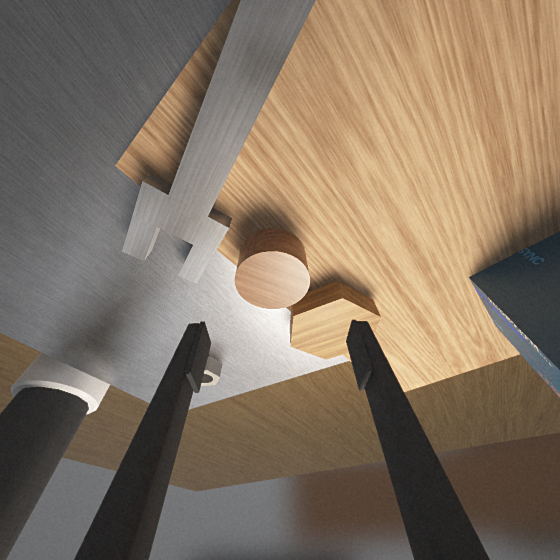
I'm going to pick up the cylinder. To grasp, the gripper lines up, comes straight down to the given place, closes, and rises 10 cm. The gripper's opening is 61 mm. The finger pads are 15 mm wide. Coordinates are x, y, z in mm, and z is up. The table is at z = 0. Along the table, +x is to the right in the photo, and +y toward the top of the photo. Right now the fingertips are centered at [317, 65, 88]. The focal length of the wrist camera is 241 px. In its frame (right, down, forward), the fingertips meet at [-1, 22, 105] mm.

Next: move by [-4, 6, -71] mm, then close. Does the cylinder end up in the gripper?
No

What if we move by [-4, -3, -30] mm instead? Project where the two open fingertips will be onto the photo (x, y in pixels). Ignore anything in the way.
[213, 292] and [326, 290]

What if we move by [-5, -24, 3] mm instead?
[206, 369] and [330, 367]

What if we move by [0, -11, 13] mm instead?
[206, 373] and [350, 370]

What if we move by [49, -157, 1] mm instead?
[301, 450] and [373, 449]

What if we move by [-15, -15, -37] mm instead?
[200, 298] and [303, 297]

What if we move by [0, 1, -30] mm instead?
[220, 285] and [335, 284]

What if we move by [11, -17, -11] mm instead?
[240, 336] and [358, 334]

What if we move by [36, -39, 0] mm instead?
[288, 377] and [401, 375]
